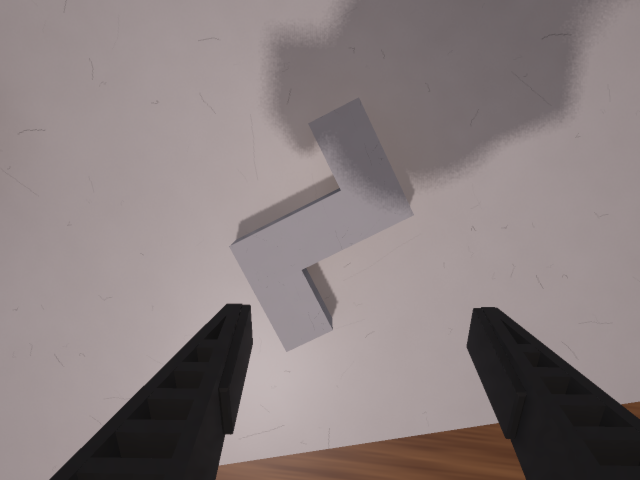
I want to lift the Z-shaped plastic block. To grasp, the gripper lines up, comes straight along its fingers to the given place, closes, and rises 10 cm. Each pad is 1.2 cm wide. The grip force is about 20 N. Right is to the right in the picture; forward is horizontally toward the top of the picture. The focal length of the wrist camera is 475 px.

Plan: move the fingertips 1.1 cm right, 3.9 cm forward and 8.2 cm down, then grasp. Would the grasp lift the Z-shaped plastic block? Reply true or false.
true

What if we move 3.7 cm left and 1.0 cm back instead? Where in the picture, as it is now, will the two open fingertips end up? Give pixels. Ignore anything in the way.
(108, 360) and (321, 363)

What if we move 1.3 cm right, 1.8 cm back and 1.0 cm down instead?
(305, 373) and (502, 376)

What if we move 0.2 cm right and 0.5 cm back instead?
(261, 344) and (476, 347)

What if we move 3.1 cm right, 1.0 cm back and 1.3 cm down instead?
(368, 340) and (562, 343)

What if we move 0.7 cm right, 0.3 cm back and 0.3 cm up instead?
(278, 339) and (500, 342)

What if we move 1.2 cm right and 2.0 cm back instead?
(300, 397) and (510, 401)

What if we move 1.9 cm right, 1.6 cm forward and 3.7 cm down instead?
(324, 237) and (494, 239)

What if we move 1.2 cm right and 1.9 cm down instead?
(302, 301) and (490, 303)
